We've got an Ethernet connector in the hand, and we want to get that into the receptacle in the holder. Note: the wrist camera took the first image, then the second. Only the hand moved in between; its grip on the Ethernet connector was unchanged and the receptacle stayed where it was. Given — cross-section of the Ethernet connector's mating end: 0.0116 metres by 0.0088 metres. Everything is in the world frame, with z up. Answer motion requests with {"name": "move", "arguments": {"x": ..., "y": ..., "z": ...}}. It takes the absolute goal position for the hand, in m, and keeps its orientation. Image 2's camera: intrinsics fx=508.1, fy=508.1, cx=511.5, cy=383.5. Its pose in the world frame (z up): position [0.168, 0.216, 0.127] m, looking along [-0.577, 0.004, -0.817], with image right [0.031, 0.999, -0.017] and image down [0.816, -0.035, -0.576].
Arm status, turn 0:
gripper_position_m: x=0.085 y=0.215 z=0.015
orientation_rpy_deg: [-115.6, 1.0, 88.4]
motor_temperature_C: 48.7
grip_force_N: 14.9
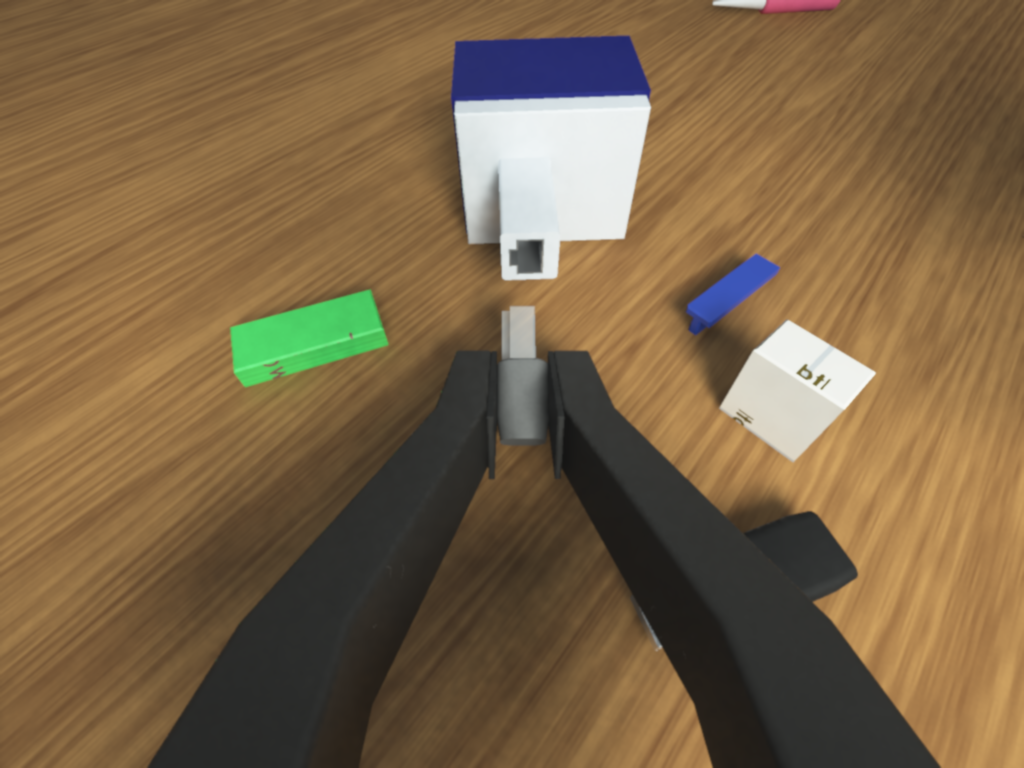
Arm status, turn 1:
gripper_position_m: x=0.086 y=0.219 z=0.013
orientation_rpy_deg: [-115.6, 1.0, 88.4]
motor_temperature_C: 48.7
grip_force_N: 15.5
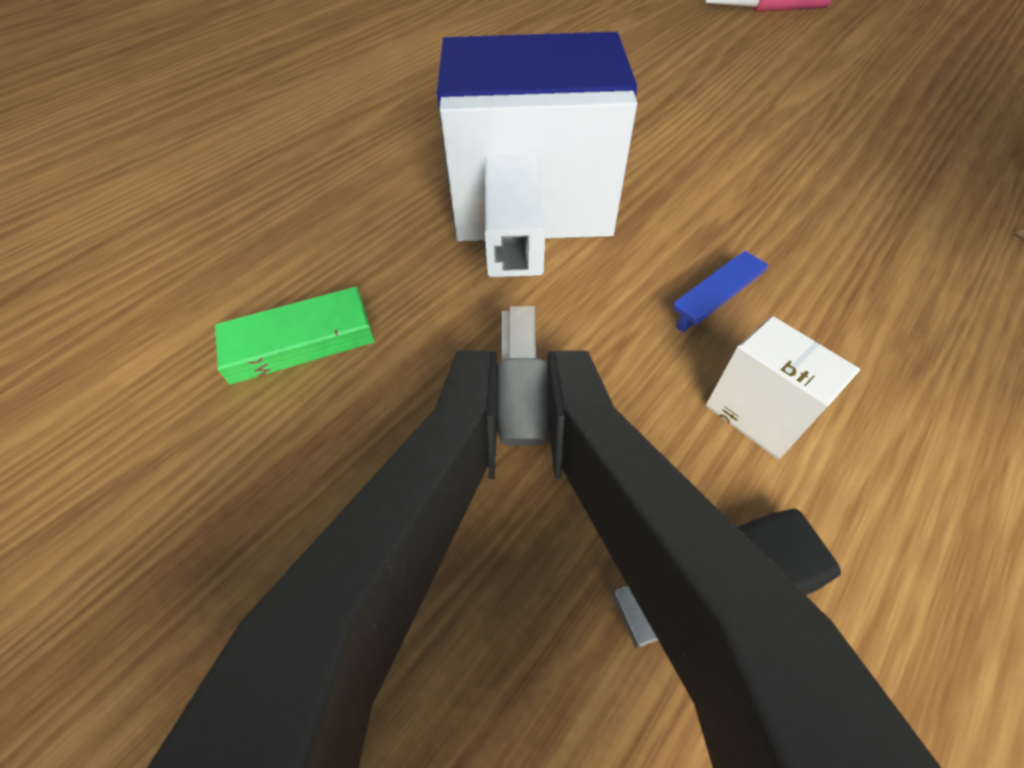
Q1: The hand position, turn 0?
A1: x=0.085 y=0.215 z=0.015
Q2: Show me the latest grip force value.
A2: 15.5 N
